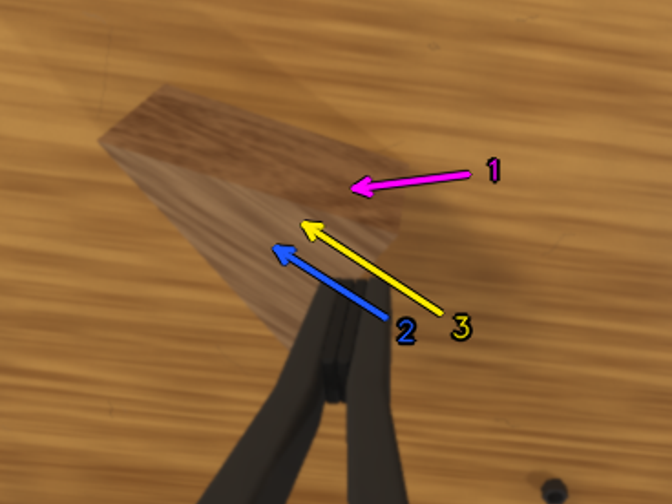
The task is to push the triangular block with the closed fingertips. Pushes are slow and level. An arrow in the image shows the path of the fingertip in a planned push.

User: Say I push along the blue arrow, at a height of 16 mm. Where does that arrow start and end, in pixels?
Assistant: From (385, 317) to (276, 248)

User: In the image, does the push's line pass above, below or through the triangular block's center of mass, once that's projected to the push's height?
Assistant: Below it

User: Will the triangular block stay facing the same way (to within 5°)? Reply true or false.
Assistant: false
